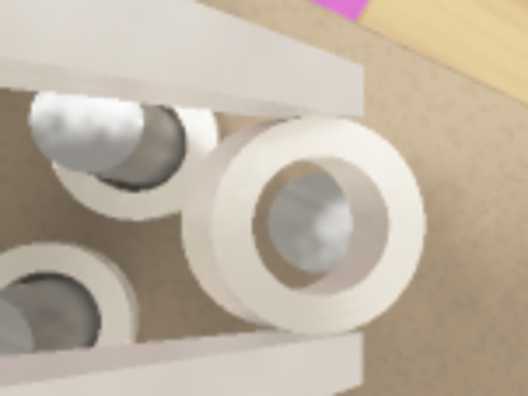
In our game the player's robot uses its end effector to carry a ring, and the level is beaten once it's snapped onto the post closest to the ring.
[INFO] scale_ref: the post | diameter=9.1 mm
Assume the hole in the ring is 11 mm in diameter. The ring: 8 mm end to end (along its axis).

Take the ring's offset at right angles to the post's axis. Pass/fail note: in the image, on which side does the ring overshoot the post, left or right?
Left

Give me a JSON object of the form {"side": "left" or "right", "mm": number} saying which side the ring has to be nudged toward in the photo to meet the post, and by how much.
{"side": "right", "mm": 2.7}

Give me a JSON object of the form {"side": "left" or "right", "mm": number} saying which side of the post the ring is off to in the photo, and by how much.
{"side": "left", "mm": 2.7}

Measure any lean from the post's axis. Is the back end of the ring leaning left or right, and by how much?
Right, 21°

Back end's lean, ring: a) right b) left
a
